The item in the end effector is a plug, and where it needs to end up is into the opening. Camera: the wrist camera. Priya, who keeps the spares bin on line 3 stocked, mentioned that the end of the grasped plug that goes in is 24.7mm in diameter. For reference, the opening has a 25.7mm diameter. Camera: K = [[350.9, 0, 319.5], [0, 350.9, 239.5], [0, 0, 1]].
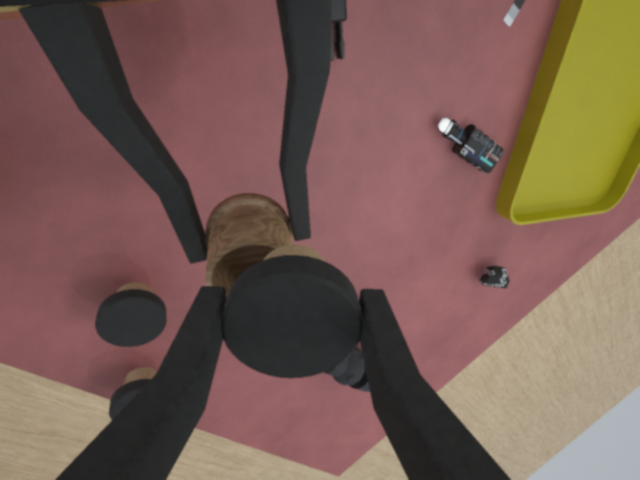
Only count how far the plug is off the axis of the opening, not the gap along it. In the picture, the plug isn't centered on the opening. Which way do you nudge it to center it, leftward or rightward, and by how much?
Leftward, 12 mm
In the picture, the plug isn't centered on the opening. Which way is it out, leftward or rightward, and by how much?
Rightward, 12 mm
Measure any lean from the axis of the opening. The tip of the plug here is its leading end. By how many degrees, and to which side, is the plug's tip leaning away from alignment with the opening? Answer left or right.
10 degrees, right
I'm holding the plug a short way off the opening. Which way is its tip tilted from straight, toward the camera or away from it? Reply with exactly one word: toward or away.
away
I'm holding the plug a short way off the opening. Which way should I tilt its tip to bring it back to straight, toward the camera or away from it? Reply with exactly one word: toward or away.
toward
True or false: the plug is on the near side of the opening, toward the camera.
True
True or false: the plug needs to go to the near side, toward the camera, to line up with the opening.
False
